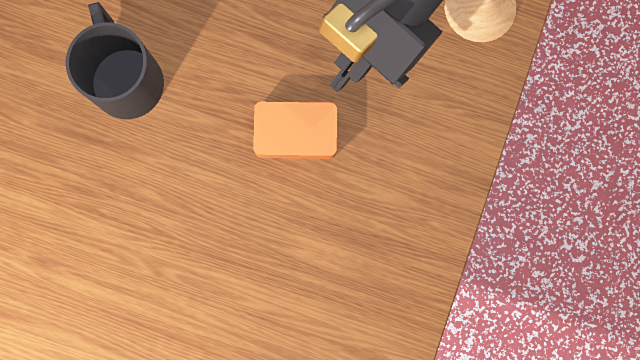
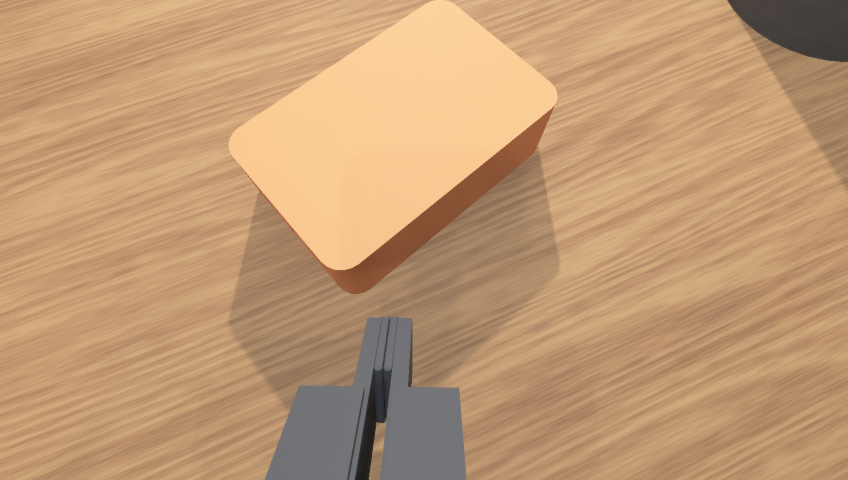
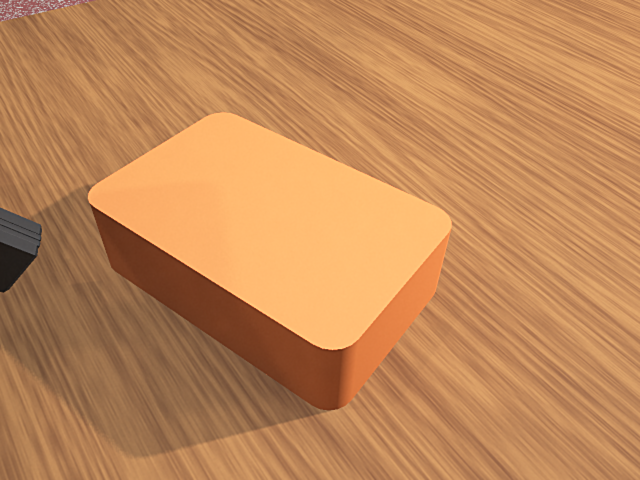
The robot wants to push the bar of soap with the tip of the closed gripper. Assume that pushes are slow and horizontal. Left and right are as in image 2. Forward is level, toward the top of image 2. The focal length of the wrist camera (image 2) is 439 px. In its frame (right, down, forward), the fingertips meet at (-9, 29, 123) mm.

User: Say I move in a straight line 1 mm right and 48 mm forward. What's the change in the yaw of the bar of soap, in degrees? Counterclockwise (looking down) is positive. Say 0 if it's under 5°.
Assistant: -14

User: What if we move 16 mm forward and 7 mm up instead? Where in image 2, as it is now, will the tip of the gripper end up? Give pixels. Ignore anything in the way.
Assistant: (390, 280)

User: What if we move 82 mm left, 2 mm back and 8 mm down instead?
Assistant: (117, 351)

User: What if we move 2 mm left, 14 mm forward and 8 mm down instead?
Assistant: (387, 299)

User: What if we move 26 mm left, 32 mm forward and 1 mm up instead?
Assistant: (308, 233)
